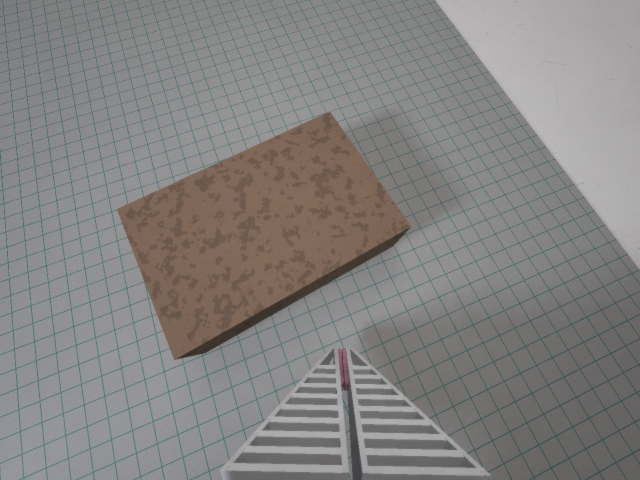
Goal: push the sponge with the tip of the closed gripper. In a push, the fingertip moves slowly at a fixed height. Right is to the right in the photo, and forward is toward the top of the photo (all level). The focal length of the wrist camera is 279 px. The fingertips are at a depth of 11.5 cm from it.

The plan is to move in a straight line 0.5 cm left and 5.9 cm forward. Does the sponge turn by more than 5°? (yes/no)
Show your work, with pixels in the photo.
The push goes from (341, 352) to (328, 219).
In the photo, it goes mostly up.
The center of mass is at (269, 229).
The push's line passes right of the center of mass.
Pushing up, right of the center of mass, turns it counterclockwise.
Answer: yes
